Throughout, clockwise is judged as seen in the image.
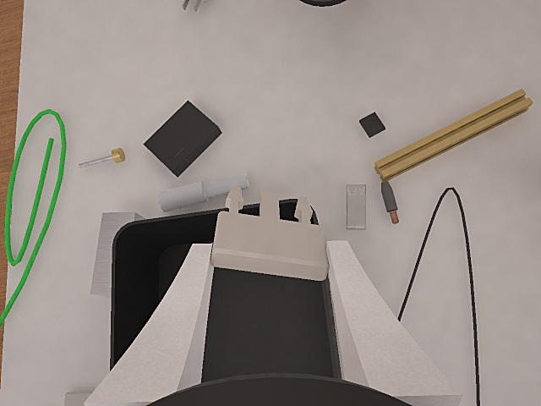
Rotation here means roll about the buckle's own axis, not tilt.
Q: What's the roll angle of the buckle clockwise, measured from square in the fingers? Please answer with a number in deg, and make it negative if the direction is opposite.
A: 11

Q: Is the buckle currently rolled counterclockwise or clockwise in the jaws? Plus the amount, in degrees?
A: Clockwise, 11°
